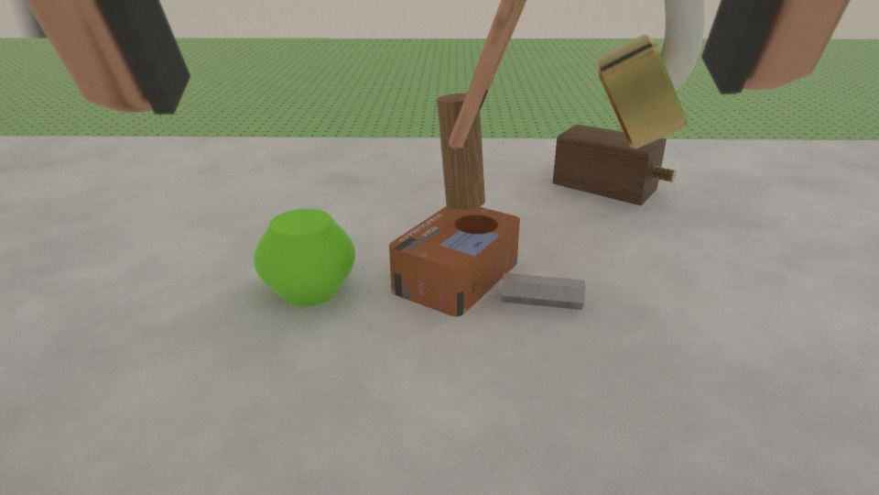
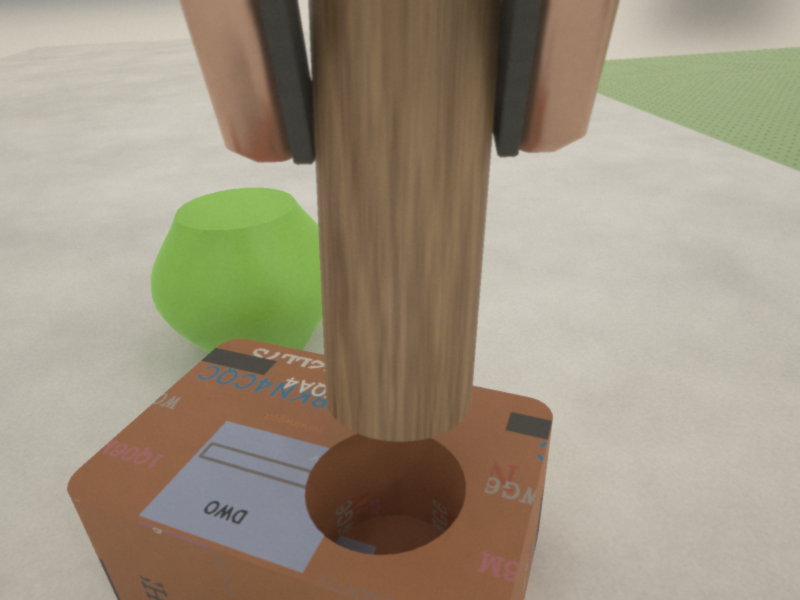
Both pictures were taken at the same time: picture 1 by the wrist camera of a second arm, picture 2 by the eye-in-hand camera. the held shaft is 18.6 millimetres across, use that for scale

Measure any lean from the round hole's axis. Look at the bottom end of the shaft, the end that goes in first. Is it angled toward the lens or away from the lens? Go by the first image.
toward
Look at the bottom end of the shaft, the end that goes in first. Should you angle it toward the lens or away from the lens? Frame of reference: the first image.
away
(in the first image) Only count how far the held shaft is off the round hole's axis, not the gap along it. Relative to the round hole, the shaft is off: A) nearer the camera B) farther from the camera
B
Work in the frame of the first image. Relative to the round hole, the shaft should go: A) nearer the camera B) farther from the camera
A
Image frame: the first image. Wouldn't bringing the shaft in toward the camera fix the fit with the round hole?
Yes
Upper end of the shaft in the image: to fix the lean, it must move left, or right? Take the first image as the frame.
right
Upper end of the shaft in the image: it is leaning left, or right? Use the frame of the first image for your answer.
left
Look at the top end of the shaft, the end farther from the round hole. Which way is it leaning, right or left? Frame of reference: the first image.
Left
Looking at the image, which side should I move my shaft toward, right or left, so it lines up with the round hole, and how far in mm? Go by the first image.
Right, 5.3 mm
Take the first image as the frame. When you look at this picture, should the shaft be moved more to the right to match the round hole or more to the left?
right
